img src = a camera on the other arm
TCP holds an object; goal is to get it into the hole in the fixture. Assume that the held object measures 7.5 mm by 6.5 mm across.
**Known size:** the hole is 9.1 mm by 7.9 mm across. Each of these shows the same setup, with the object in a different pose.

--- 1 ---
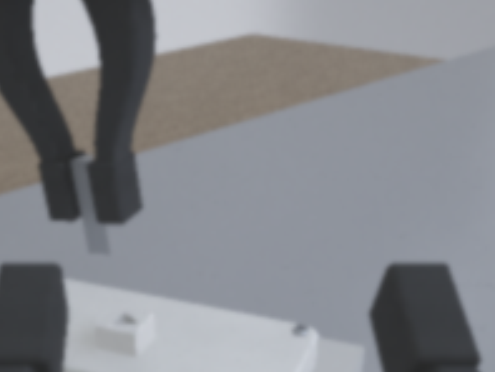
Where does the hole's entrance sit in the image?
(124, 319)
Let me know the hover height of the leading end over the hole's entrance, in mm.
22.9 mm

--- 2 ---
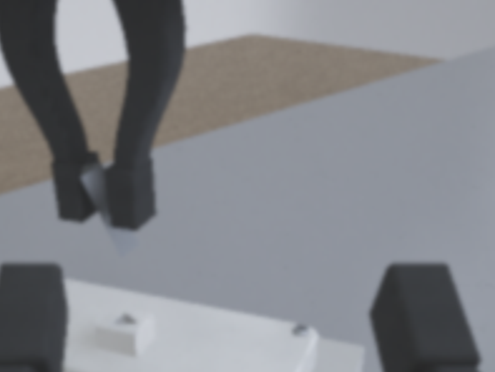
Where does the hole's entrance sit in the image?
(124, 319)
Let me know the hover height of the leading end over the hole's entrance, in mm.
22.9 mm

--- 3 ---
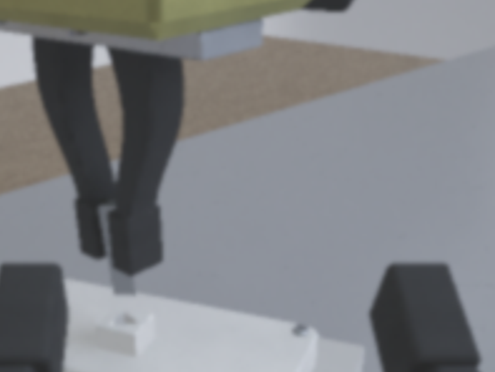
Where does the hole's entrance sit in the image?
(124, 319)
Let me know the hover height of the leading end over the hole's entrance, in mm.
10.2 mm

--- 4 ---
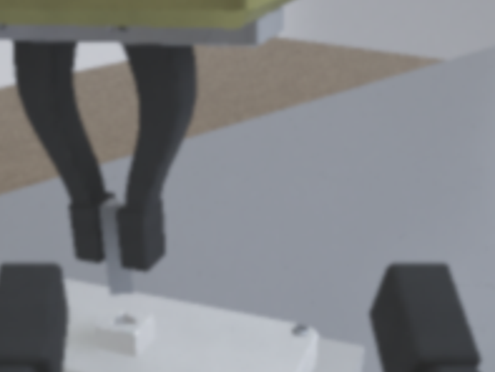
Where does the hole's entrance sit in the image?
(124, 319)
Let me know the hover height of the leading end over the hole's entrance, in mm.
10.6 mm

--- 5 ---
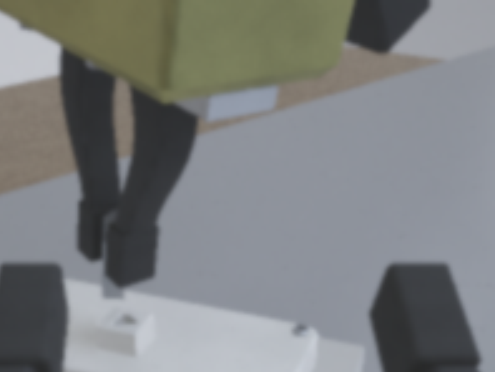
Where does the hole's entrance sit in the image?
(124, 319)
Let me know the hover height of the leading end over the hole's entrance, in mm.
5.8 mm

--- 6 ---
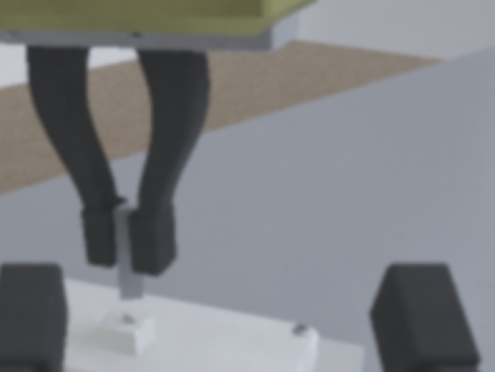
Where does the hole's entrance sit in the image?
(124, 319)
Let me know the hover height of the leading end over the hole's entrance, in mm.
9.4 mm

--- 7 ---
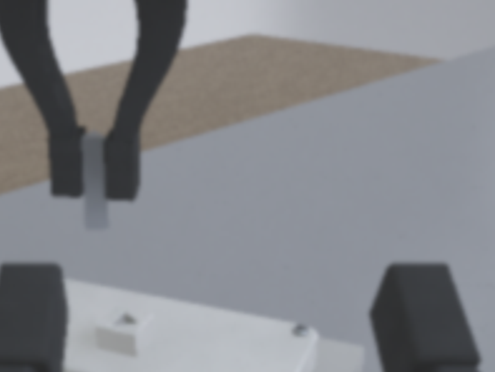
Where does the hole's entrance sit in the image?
(124, 319)
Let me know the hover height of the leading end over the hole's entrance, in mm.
28.2 mm

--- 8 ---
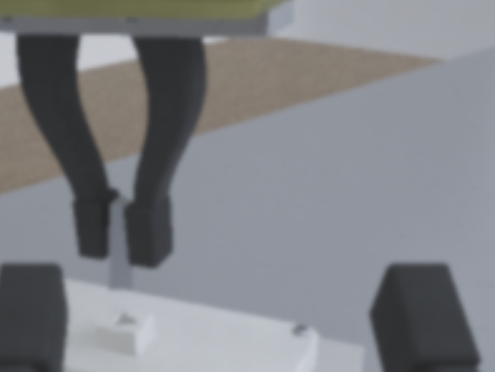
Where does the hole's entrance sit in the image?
(124, 319)
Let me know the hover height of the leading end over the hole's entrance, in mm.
12.7 mm
